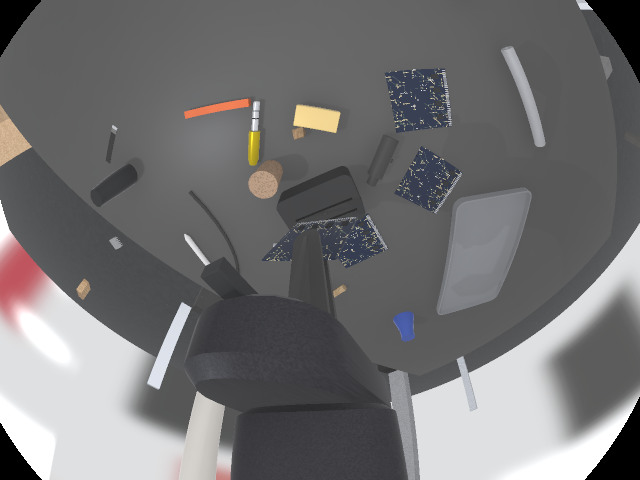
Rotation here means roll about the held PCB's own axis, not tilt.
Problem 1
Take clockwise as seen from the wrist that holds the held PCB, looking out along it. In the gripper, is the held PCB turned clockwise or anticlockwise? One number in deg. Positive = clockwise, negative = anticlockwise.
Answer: 6
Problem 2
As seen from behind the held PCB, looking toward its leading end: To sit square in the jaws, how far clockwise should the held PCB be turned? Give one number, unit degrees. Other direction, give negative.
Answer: -6
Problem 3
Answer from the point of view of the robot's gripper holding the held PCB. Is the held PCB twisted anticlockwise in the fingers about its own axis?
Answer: No
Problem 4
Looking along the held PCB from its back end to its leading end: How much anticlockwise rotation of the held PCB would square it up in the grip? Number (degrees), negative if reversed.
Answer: 6
